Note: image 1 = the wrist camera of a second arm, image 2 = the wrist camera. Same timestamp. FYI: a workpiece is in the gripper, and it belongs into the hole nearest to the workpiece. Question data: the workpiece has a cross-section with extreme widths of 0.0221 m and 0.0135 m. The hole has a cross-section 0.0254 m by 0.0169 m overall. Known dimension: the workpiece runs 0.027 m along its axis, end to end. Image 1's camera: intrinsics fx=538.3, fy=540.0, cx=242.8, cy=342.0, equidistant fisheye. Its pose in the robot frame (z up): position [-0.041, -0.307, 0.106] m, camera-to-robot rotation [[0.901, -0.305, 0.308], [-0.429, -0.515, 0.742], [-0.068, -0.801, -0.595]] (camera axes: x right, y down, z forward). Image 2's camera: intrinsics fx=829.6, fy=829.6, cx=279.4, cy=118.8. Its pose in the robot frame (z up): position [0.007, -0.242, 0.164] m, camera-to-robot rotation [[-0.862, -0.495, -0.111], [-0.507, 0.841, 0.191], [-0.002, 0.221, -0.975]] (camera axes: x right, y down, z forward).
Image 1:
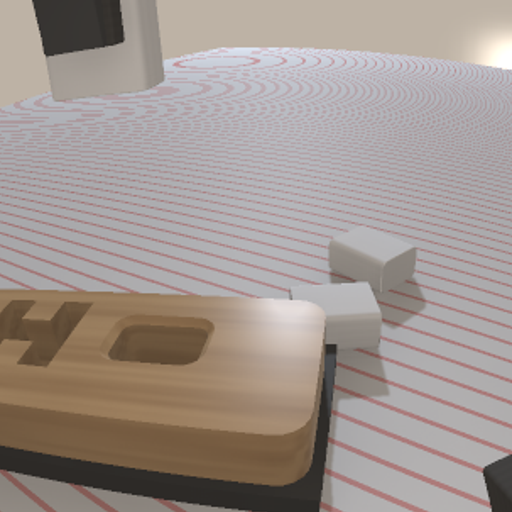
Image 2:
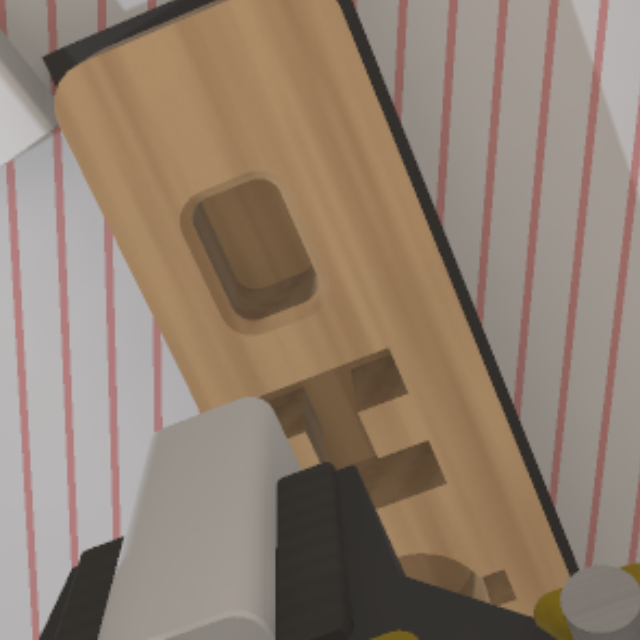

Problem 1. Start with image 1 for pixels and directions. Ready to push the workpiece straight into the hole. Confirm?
Yes. It's lined up and straight, so slide it straight in.
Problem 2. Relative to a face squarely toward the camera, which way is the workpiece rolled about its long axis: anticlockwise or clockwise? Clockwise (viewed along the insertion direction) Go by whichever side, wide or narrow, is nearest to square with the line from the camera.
Clockwise
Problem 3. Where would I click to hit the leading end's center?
[109, 90]
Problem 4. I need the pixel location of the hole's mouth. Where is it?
[156, 338]
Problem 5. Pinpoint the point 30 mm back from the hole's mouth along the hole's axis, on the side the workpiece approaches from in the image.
[137, 235]
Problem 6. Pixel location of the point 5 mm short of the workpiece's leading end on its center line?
[105, 67]
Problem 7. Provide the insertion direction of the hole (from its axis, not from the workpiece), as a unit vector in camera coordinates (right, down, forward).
[0.07, 0.80, 0.59]
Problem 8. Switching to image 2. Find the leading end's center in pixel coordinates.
[245, 501]
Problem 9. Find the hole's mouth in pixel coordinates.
[255, 255]
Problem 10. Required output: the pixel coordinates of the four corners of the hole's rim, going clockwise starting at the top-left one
[183, 210], [271, 174], [325, 298], [240, 332]
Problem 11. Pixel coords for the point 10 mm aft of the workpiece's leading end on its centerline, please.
[240, 574]
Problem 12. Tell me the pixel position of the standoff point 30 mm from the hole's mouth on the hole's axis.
[249, 334]
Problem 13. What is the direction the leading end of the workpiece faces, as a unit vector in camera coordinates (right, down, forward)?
[0.00, -0.22, 0.98]
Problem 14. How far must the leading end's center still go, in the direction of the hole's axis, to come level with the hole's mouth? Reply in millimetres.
65.1 mm
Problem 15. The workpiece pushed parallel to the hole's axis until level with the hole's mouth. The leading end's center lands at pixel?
[260, 257]
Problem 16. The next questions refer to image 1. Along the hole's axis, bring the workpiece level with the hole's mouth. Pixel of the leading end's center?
[153, 339]
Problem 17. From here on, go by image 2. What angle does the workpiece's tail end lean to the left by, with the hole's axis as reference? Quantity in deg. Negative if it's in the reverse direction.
0
